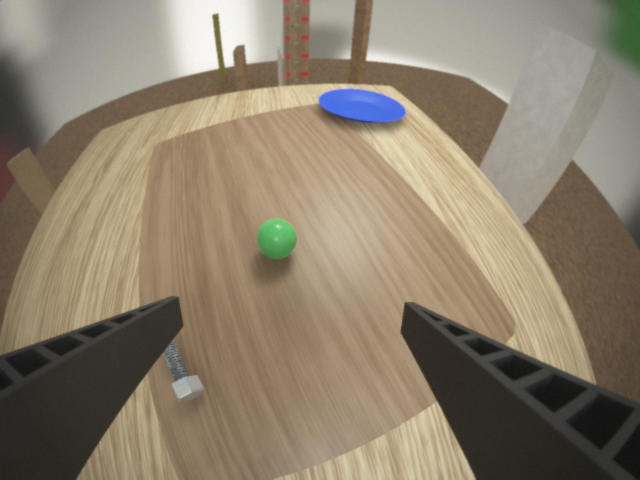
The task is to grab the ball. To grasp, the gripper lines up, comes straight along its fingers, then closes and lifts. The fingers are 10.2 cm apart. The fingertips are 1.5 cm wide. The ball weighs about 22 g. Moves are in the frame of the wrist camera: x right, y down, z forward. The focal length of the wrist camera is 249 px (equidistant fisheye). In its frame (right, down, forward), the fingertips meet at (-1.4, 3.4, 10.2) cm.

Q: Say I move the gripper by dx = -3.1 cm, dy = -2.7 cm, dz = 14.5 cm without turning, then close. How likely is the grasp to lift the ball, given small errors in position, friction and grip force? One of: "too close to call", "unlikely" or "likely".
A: too close to call
